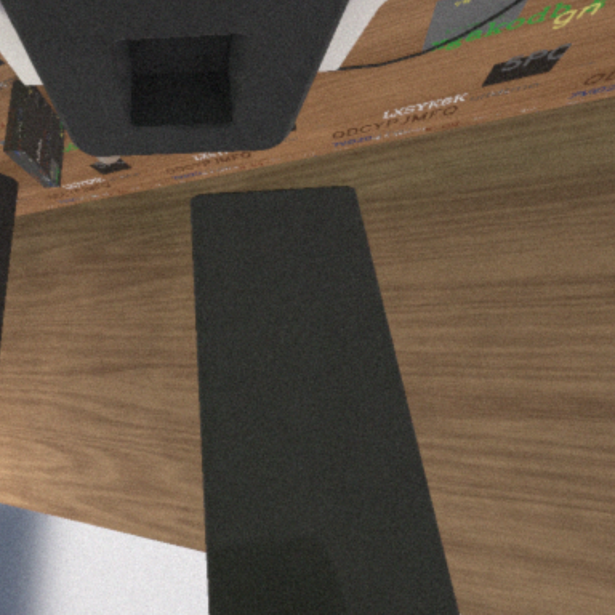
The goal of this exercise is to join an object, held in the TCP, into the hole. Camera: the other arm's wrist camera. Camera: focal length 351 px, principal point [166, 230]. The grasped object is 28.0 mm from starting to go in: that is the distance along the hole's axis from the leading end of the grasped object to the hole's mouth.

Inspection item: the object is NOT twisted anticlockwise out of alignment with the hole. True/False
False
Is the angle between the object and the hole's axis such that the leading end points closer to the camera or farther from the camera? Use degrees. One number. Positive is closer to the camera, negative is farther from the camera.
-0.6
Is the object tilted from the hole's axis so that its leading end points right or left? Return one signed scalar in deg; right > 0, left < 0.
-0.4
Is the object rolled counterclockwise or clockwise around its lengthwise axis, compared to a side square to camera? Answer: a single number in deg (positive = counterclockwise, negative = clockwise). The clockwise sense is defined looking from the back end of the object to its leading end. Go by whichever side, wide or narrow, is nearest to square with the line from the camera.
-11.2
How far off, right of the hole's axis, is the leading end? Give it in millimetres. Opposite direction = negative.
12.3
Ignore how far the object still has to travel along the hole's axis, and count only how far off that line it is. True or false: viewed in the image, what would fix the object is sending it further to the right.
False
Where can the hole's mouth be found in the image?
[181, 90]
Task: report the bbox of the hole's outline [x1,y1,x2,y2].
[111, 36, 250, 129]
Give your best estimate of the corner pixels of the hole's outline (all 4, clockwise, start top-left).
[111, 43], [250, 36], [232, 125], [131, 129]
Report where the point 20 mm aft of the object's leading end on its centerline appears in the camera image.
[275, 345]
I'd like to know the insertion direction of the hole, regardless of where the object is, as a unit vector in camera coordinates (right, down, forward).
[-0.01, -0.93, 0.36]
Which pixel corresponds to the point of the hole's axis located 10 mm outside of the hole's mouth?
[182, 132]
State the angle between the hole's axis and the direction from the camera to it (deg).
47.0
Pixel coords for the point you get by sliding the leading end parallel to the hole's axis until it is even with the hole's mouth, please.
[244, 89]
